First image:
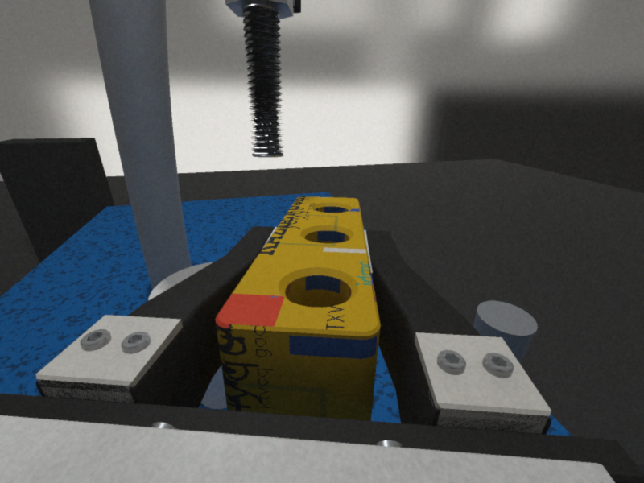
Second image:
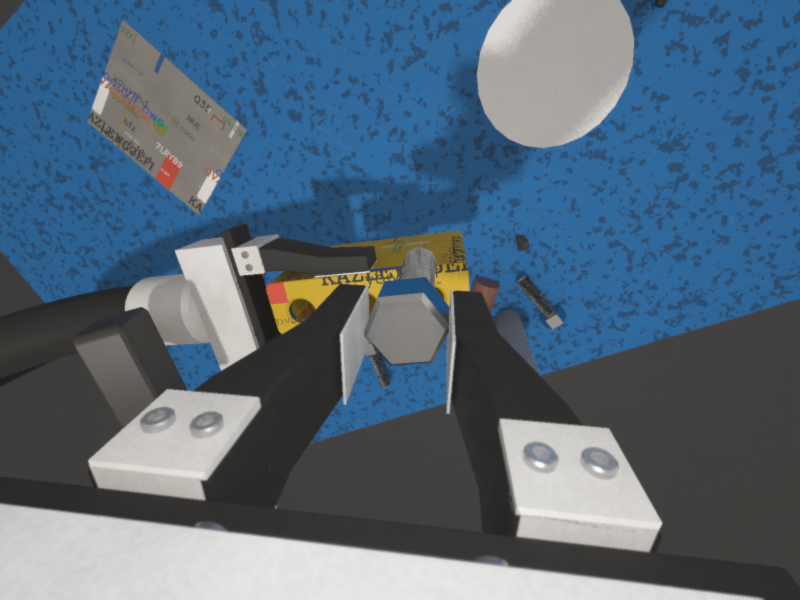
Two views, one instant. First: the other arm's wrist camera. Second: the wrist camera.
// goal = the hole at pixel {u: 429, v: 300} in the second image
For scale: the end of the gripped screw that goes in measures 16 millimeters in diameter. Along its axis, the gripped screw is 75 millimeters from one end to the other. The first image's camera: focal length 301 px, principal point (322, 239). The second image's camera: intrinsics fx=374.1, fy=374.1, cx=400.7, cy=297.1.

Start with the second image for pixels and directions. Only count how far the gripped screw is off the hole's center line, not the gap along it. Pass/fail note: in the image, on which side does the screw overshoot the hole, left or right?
Left
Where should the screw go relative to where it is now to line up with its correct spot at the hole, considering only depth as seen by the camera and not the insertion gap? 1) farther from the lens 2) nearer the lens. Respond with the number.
1
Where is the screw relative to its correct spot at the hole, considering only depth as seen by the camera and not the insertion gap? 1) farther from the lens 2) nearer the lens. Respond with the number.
2
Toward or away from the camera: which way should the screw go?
Away from the camera
